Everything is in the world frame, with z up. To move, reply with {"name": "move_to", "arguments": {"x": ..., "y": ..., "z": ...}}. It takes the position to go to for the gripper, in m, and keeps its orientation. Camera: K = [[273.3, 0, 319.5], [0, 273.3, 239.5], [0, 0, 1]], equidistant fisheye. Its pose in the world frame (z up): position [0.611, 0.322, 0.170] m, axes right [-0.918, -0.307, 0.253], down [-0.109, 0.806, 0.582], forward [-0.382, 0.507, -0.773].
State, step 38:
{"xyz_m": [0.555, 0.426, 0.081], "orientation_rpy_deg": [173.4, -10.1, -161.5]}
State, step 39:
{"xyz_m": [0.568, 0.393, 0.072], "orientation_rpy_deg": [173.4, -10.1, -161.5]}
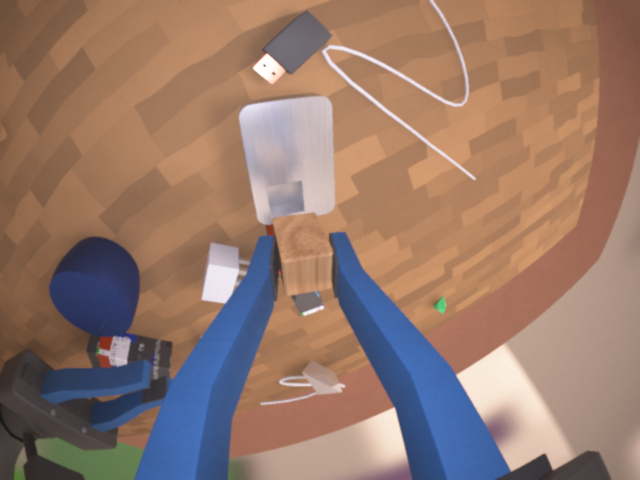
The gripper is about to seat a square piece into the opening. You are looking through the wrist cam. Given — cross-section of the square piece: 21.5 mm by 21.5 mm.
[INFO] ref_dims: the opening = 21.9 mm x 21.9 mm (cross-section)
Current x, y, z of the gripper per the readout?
[0.568, 0.393, 0.072]
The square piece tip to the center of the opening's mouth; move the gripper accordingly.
{"name": "move_to", "arguments": {"x": 0.567, "y": 0.393, "z": 0.035}}
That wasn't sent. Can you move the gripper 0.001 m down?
{"name": "move_to", "arguments": {"x": 0.568, "y": 0.393, "z": 0.071}}
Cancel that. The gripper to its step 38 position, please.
{"name": "move_to", "arguments": {"x": 0.555, "y": 0.426, "z": 0.081}}
